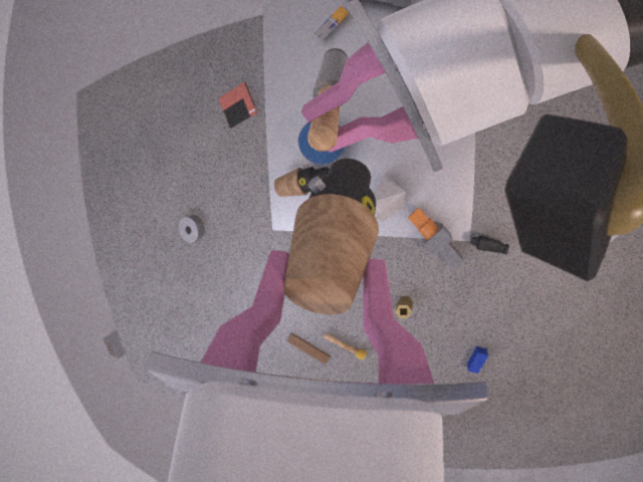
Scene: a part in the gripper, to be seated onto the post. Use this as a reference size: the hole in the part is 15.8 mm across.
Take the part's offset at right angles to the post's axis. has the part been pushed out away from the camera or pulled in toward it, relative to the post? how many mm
pushed out away from the camera, 11 mm
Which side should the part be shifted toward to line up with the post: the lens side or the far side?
the lens side
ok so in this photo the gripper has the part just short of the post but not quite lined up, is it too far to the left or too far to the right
too far to the right
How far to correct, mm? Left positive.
15 mm
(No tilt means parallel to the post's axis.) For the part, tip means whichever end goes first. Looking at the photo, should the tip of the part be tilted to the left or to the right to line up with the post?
To the left.
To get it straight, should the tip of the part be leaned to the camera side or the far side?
Lean it 3° to the far side.
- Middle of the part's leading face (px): (349, 175)
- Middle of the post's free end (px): (322, 140)
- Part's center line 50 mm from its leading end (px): (328, 257)
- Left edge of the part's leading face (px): (329, 171)
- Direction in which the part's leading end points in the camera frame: [0.22, -0.75, 0.62]
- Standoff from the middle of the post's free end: 12 mm
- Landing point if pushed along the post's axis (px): (350, 161)
